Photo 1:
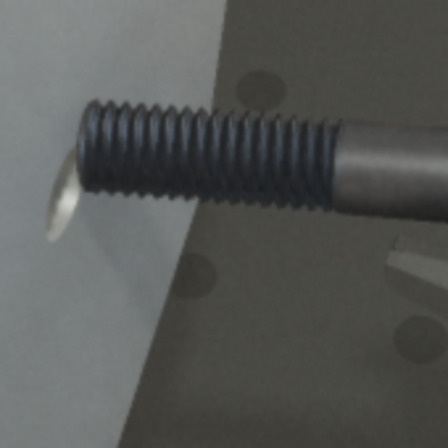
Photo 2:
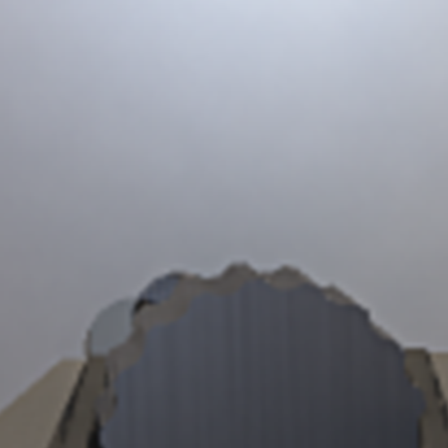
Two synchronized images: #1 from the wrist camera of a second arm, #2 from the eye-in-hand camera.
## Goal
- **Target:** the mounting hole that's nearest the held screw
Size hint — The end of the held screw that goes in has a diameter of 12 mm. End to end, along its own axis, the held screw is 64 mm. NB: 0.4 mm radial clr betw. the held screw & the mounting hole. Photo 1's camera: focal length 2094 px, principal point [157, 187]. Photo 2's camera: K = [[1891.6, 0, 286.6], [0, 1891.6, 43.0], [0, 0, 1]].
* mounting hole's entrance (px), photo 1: [65, 193]
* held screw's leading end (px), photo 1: [88, 146]
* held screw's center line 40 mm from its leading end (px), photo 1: [410, 171]
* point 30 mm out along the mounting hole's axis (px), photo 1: [294, 262]
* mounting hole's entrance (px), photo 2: [137, 348]
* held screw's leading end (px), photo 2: [179, 319]
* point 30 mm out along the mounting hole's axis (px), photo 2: [117, 433]
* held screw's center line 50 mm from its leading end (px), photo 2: [242, 409]
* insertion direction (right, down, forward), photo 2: [-0.01, -0.14, 0.99]
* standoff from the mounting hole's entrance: 1 mm
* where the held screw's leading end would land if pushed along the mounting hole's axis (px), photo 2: [179, 317]
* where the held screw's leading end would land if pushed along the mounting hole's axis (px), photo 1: [78, 143]
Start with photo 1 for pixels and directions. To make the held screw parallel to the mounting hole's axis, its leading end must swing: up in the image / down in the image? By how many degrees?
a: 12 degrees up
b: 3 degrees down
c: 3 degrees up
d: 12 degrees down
a
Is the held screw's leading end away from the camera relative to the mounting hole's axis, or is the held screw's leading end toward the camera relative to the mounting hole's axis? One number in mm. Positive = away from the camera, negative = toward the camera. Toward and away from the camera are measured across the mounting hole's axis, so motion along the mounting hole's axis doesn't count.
-1
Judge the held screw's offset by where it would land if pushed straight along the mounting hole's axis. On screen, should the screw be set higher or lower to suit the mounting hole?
lower
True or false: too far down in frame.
False
